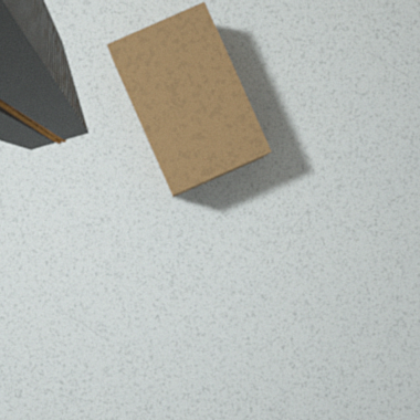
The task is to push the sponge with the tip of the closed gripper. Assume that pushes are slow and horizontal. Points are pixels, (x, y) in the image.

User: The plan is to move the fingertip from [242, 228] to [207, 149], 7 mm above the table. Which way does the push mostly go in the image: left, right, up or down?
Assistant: up

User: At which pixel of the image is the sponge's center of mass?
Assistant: [188, 104]

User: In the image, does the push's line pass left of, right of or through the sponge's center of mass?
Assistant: Through it

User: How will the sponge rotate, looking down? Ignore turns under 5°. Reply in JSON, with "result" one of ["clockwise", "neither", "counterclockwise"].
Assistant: {"result": "neither"}
